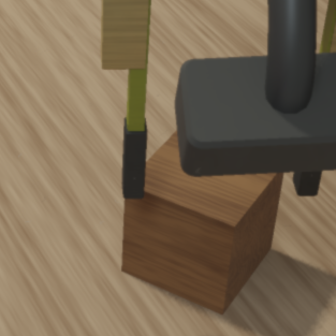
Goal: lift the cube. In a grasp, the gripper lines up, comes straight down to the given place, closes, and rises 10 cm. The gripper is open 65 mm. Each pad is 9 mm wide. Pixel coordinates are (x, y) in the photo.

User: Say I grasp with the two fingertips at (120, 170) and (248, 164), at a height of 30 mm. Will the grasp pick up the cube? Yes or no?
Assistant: No
